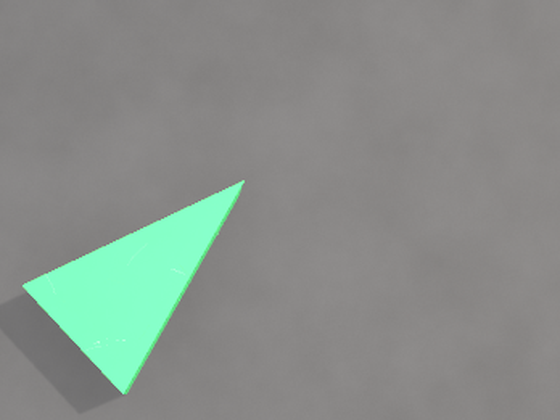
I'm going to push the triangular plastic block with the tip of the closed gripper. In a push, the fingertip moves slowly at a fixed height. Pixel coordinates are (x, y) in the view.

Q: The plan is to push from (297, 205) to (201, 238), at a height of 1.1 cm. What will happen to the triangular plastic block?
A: It slides, and turns counterclockwise by about 20° (seen from above).

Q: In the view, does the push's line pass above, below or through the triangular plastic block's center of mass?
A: Above it

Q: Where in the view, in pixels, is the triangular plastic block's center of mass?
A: (131, 291)
